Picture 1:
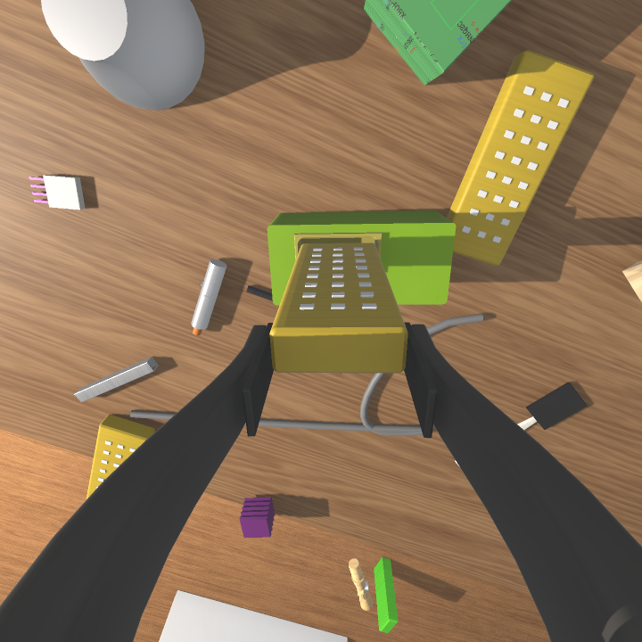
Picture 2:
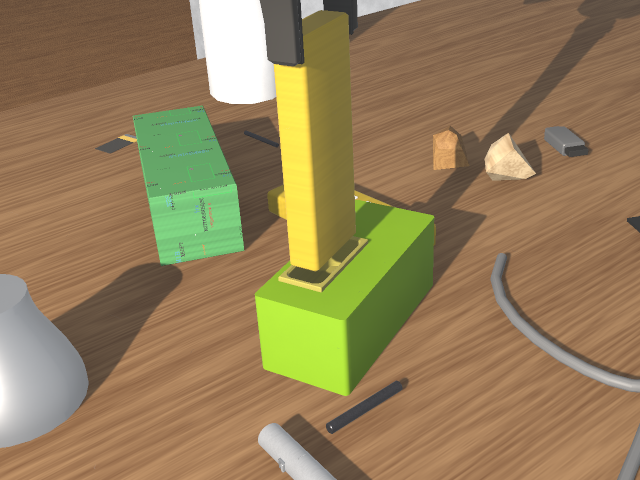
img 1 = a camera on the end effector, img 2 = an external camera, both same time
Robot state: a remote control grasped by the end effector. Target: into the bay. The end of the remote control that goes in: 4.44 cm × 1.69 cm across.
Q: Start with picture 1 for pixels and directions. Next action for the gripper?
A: It's lined up and straight, so slide it straight in.
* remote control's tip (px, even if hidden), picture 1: [338, 256]
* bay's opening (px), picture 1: [338, 254]
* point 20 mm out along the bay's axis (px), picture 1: [338, 263]
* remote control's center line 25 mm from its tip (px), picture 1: [338, 268]
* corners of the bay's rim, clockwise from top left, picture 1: [298, 238], [377, 237], [376, 269], [300, 270]
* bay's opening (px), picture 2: [324, 257]
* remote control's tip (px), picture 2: [324, 249]
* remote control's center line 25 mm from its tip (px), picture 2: [321, 207]
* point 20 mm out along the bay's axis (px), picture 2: [322, 224]
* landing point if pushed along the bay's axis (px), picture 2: [324, 257]
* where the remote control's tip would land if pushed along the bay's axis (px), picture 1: [338, 254]
